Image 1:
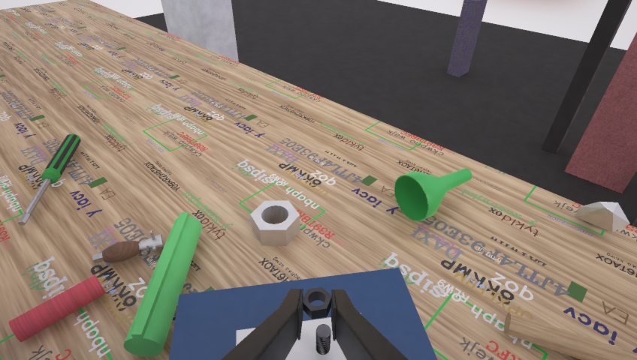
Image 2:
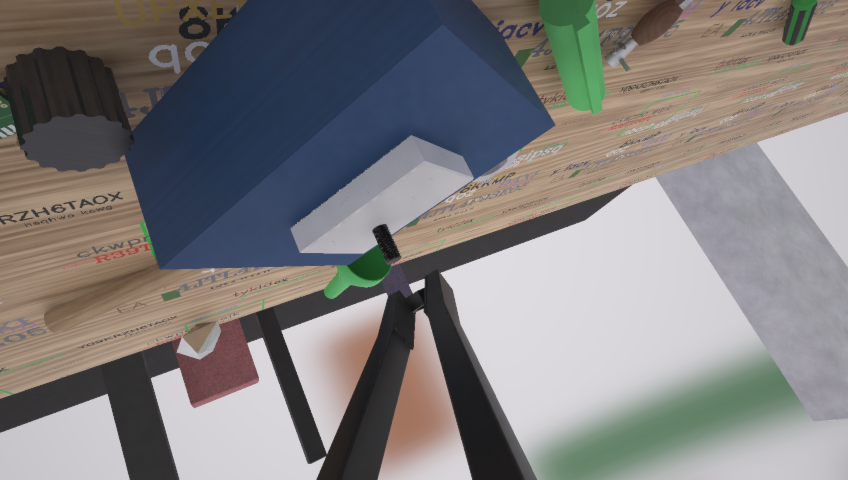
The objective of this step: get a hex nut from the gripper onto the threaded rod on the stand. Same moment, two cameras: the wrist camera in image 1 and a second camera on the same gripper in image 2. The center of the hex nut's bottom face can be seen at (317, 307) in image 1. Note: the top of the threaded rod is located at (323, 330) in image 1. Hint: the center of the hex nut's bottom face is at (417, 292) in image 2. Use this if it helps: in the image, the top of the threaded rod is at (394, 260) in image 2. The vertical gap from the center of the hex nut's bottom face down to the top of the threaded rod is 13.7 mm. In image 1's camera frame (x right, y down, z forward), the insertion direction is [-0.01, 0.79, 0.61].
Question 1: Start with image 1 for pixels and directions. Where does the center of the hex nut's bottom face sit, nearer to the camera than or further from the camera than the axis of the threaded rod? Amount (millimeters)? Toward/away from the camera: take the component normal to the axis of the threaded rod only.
1.1 mm further
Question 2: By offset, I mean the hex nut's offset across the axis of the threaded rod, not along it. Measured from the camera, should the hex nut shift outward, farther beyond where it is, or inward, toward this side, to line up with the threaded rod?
Inward
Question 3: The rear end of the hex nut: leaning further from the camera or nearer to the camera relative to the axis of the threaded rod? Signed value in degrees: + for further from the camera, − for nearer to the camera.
2.7
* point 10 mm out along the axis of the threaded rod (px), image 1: (324, 316)
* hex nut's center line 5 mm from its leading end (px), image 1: (316, 298)
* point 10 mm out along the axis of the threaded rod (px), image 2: (406, 286)
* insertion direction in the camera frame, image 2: [-0.42, -0.87, 0.27]
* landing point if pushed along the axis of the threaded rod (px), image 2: (401, 257)
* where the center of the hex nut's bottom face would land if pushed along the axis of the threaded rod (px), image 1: (317, 327)
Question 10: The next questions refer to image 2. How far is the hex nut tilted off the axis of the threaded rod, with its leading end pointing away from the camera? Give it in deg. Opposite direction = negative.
-1.5
